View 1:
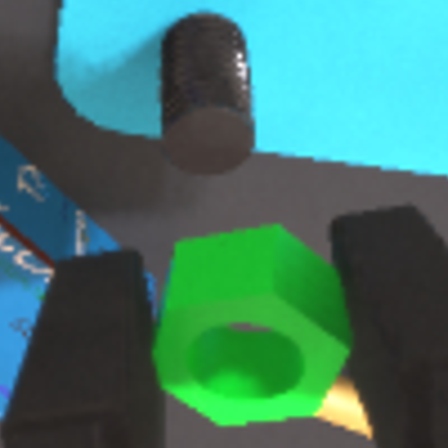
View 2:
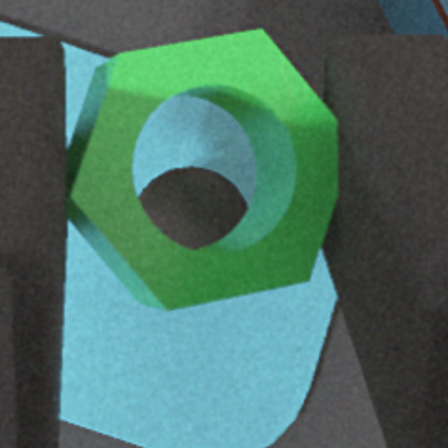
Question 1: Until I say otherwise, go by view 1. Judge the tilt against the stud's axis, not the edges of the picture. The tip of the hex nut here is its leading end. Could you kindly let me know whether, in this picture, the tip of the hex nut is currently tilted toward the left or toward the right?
The tip is tilted toward the right.

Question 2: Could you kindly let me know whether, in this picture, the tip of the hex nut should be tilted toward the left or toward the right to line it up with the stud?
The tip should be tilted toward the left.

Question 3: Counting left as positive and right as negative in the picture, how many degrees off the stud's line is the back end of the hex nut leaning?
7.3°

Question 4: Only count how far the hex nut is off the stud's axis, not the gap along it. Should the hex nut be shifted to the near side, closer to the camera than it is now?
Yes

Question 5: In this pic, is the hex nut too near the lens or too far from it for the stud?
Too far

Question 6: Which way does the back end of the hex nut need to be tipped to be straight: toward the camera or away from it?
The back end needs to be tipped away from the camera.

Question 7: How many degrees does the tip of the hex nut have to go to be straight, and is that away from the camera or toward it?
5.4°, toward the camera

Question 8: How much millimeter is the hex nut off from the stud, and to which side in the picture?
3.8 mm to the right

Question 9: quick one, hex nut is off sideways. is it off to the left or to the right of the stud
to the right
